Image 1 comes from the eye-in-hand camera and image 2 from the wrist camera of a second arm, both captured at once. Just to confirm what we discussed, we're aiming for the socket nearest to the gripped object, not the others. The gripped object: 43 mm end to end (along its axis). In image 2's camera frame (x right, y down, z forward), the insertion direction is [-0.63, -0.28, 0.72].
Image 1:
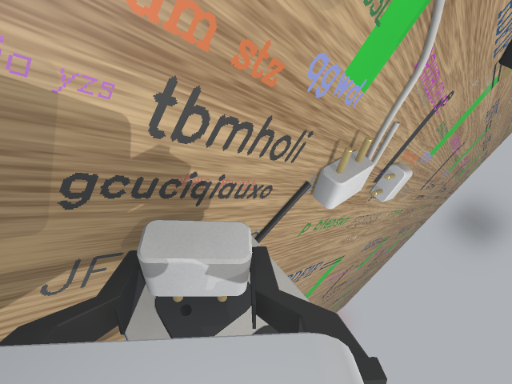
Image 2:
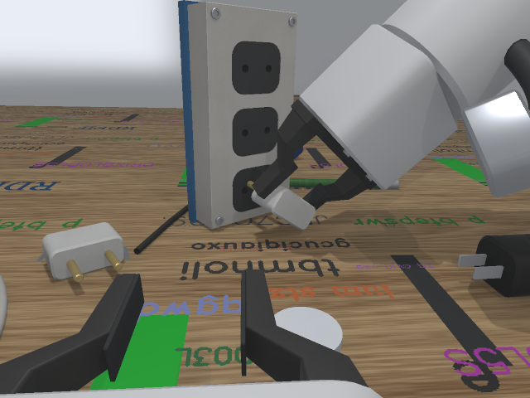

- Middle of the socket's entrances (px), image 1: x=205, y=296
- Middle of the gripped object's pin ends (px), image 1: x=200, y=297
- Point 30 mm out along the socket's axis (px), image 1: x=201, y=265
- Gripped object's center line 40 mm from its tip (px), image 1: x=197, y=243
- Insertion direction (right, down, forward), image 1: [-0.08, 0.65, 0.75]
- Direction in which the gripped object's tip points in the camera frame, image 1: [-0.10, 0.71, 0.70]
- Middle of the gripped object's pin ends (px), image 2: x=257, y=189
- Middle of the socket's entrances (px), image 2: x=255, y=188
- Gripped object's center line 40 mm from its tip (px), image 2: x=292, y=209
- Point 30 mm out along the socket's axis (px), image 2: x=283, y=200
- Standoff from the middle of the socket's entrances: 0.5 mm
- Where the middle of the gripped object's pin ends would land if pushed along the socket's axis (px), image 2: x=257, y=188
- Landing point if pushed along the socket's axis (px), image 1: x=200, y=298
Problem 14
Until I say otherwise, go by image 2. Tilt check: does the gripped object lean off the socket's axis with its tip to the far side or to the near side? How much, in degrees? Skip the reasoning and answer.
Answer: Far side, 2°
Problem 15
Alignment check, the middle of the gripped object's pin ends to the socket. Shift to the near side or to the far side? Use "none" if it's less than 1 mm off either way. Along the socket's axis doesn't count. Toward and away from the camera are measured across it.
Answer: Near side
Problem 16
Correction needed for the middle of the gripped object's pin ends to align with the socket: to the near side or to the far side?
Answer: Near side
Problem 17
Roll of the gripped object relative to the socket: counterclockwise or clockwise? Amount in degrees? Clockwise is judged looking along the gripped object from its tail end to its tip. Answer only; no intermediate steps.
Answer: Clockwise, 36°
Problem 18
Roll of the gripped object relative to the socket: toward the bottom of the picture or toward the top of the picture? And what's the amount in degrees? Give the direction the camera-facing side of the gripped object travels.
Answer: Up, 36°
